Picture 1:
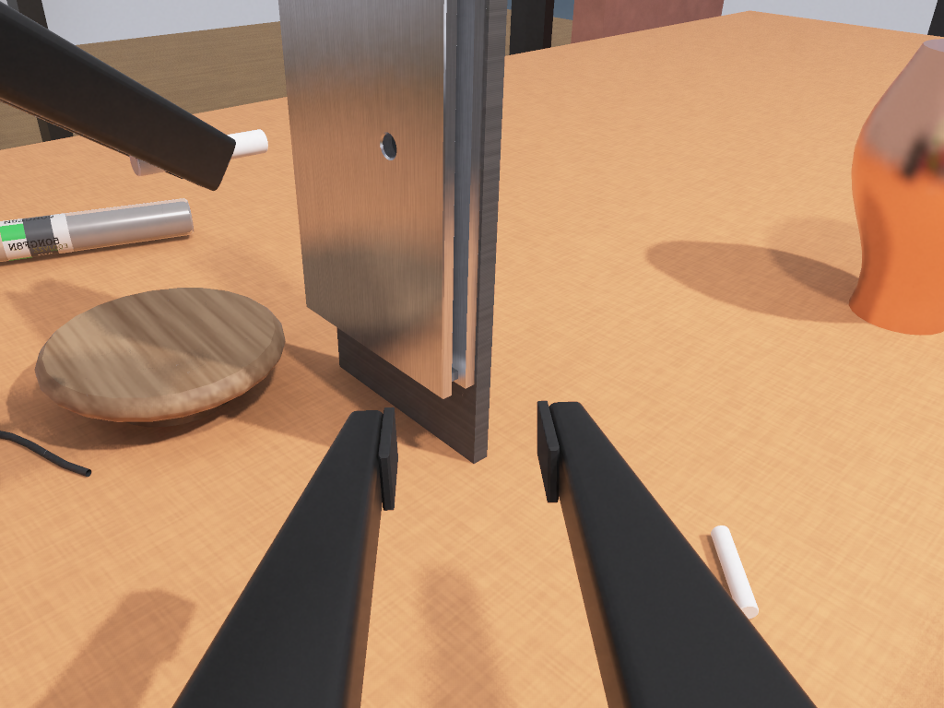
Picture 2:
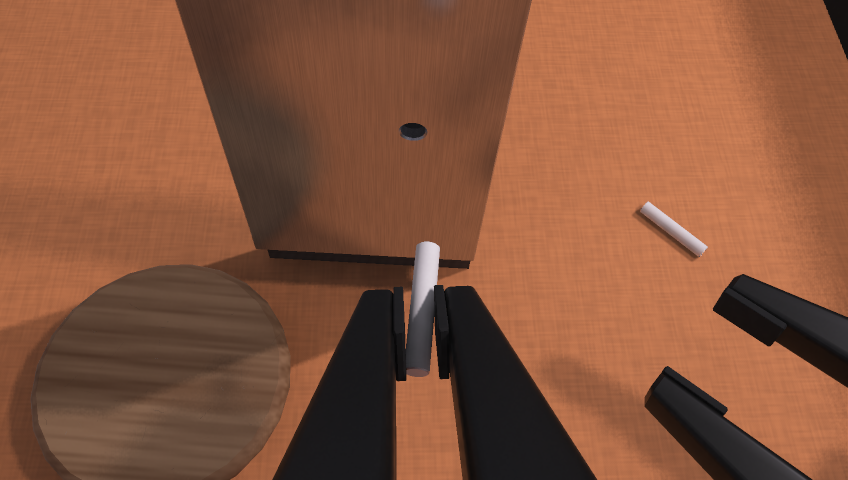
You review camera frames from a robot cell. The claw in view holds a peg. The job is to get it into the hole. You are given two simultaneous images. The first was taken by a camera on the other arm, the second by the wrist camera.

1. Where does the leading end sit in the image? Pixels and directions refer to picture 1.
(263, 141)
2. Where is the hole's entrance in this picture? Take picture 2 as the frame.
(413, 131)
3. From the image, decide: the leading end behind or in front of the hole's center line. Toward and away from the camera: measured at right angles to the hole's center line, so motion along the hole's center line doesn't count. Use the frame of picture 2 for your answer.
In front
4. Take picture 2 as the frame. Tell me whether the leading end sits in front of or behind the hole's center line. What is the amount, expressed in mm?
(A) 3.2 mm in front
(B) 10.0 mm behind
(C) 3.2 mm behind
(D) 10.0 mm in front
D
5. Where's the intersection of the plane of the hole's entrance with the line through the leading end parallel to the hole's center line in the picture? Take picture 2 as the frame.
(433, 109)
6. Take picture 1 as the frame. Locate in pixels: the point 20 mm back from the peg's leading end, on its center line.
(182, 155)
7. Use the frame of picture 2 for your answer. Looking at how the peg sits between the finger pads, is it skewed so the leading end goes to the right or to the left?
Right
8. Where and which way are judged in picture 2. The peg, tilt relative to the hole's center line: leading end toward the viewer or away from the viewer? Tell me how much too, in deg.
0°
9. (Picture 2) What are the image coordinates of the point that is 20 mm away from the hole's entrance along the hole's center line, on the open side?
(409, 193)
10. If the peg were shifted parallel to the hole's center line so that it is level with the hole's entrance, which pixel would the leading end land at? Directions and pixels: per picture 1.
(398, 114)
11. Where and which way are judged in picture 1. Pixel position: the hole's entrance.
(388, 146)
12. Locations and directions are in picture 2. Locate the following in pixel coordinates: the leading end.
(428, 246)
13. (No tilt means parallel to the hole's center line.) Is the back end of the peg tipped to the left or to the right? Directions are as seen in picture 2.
left
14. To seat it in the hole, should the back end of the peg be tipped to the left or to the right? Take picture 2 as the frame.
right
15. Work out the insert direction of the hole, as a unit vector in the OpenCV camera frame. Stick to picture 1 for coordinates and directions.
[0.74, -0.33, 0.58]
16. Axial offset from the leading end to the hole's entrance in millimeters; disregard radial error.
41.1 mm
